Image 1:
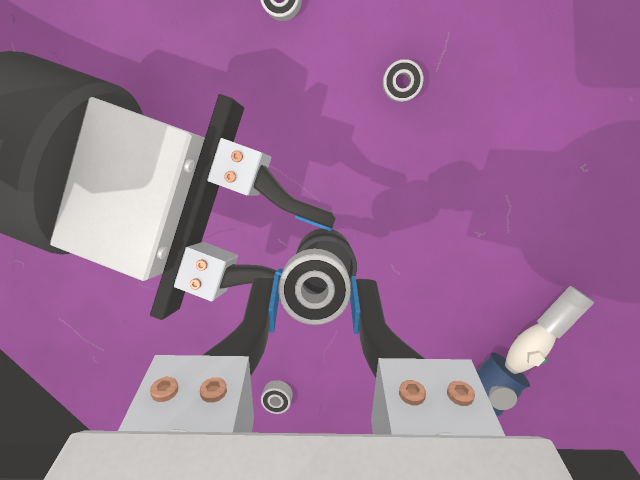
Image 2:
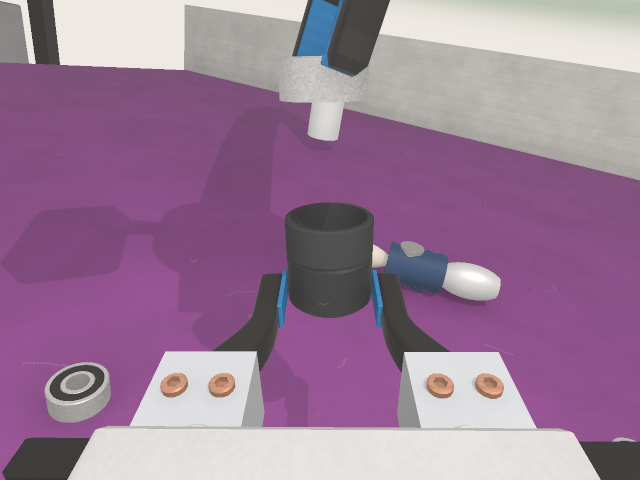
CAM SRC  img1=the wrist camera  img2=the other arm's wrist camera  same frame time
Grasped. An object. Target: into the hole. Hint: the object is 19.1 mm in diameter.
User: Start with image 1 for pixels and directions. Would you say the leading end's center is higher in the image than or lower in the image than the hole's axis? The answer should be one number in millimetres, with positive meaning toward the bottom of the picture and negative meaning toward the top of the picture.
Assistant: -2.3
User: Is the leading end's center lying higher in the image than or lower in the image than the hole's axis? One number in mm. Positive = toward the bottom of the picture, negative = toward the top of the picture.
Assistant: -2.3
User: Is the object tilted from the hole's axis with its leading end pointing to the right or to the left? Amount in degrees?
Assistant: 0°
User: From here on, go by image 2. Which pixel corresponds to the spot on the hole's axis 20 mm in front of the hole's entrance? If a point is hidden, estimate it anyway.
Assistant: (328, 135)
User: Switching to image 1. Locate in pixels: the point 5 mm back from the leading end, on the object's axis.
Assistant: (314, 286)
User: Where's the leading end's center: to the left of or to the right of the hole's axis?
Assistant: left
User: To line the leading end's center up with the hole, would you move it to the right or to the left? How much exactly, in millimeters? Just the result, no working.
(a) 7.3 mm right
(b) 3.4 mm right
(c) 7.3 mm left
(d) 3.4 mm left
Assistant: b
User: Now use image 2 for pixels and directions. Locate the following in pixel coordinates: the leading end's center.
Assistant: (323, 99)
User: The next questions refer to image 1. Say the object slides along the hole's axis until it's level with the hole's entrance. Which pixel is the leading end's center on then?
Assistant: (315, 261)
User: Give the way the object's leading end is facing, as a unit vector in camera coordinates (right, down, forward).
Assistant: [-0.01, -0.14, 0.99]
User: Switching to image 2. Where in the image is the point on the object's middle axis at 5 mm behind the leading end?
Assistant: (323, 74)
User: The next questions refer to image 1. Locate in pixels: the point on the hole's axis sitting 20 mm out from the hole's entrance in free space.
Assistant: (326, 282)
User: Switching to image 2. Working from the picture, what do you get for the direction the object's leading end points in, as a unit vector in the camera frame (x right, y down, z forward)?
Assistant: [0.02, 0.92, 0.38]
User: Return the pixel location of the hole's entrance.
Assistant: (329, 215)
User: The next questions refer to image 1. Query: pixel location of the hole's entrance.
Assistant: (325, 267)
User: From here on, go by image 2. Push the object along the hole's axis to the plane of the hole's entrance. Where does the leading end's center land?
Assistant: (325, 221)
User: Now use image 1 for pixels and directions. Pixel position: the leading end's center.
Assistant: (314, 282)
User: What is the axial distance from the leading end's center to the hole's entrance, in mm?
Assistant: 28.3 mm
